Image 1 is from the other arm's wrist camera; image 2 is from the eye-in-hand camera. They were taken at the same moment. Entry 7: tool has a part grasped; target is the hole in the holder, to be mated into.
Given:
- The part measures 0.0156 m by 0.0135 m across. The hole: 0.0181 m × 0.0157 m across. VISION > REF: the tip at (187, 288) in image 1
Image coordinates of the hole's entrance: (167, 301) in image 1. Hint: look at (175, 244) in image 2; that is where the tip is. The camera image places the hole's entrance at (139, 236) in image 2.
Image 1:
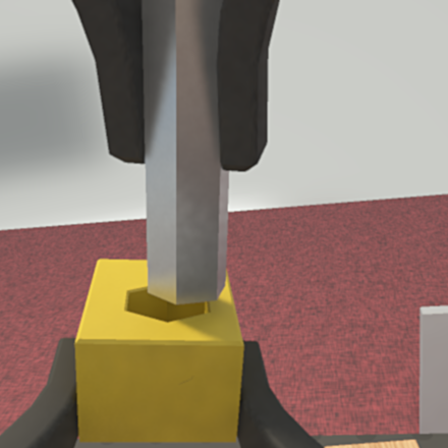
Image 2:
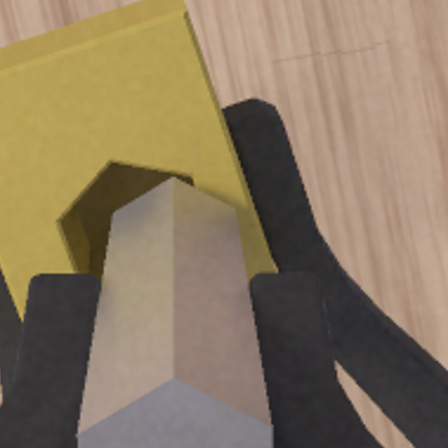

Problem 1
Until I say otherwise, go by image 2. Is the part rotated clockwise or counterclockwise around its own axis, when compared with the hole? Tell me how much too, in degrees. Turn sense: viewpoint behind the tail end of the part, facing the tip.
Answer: 17° clockwise
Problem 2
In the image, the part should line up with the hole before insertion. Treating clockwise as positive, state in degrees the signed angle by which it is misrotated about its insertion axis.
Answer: +17°
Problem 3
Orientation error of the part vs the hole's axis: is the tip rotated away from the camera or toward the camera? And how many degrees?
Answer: 1° away
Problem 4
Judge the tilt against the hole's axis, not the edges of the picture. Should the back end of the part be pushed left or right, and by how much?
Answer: Right, 2°
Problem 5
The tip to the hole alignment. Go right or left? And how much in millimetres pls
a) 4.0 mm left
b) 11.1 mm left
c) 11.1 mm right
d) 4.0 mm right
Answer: a
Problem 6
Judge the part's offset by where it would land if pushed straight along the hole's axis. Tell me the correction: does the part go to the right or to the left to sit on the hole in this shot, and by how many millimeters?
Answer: To the left, 4.0 millimeters
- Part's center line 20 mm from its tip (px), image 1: (188, 187)
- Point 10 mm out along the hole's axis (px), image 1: (168, 253)
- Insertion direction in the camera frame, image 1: [-0.05, 0.91, 0.42]
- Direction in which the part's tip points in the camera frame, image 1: [-0.02, 0.91, 0.40]
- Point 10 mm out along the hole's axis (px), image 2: (139, 262)
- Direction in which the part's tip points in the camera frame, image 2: [-0.06, -0.23, 0.97]
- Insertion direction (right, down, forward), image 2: [-0.09, -0.24, 0.97]
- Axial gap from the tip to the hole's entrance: 3.3 mm
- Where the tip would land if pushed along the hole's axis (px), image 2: (174, 236)
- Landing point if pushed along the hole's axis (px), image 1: (186, 304)
